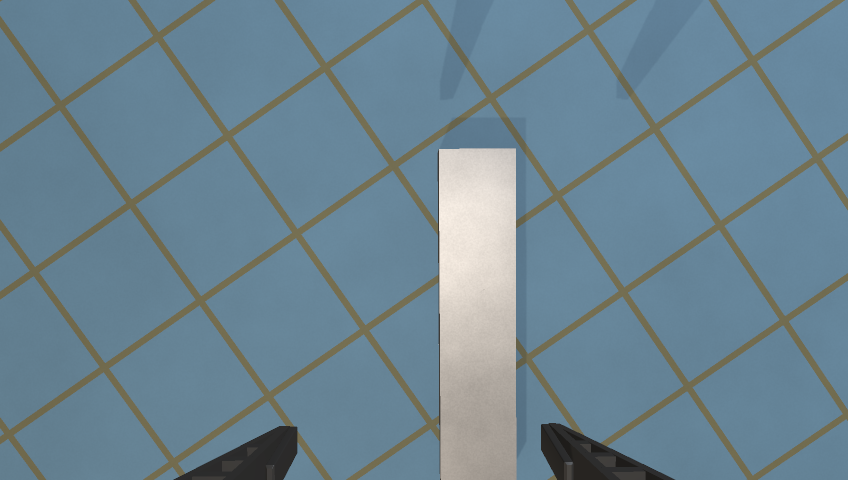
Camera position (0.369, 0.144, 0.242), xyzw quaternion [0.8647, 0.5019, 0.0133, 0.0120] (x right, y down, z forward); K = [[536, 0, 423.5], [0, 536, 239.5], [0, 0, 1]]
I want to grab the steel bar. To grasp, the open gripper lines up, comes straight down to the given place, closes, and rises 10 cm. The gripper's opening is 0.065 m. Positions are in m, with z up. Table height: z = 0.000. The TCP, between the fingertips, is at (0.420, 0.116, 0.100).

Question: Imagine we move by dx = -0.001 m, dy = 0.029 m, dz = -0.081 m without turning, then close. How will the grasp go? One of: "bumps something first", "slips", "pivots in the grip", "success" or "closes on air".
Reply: closes on air

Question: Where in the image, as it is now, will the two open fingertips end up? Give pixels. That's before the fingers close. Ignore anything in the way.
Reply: (399, 325) and (554, 324)

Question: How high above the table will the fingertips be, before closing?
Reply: 0.019 m

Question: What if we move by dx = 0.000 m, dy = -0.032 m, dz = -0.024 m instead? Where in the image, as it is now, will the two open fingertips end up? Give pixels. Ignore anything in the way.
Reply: (225, 459) and (433, 456)
